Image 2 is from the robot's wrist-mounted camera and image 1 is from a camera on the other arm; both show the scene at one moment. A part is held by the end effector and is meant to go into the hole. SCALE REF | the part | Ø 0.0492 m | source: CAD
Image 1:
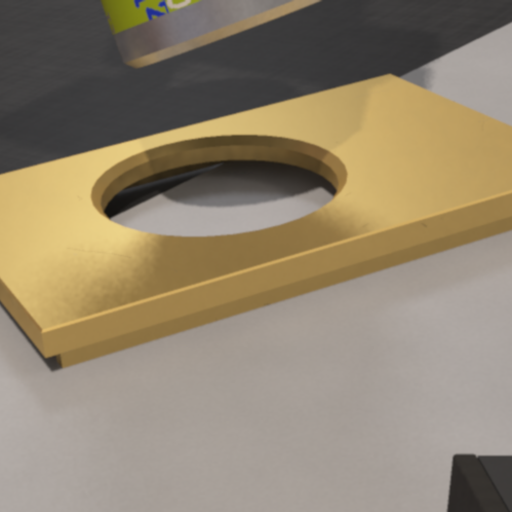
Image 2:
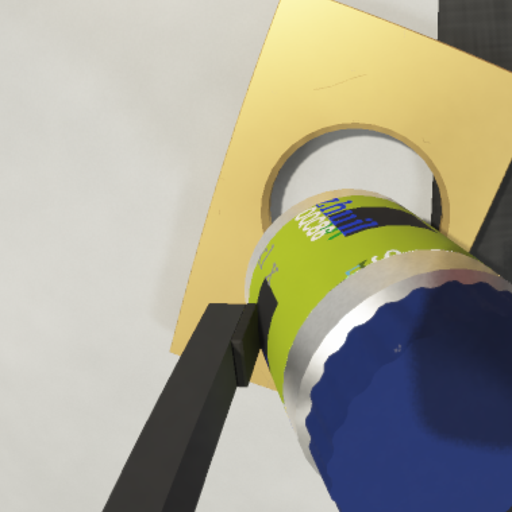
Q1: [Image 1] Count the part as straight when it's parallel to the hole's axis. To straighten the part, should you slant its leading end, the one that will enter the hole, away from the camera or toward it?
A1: away

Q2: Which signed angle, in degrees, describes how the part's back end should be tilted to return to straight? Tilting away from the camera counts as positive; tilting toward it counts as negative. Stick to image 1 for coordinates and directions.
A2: -15°

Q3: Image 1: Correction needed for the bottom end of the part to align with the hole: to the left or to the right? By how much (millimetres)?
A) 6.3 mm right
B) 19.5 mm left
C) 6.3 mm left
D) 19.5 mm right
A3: C

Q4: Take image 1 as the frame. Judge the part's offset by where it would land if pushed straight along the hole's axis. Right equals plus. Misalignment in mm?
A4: 6.3 mm

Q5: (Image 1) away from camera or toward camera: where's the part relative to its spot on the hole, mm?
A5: away from camera, 2.9 mm

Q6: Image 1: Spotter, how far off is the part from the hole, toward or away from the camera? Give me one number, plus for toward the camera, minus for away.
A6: -2.9 mm
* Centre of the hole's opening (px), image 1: (217, 181)
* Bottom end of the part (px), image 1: (234, 31)
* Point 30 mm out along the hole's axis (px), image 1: (206, 51)
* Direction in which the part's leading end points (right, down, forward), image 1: [0.35, 0.92, 0.18]
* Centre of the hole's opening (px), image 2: (354, 217)
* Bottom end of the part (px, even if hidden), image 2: (339, 281)
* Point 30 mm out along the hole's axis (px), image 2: (350, 253)
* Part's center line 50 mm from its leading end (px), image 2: (422, 386)
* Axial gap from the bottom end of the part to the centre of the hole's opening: 32.9 mm
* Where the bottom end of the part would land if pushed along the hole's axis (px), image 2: (346, 237)
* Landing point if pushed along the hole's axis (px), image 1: (245, 173)
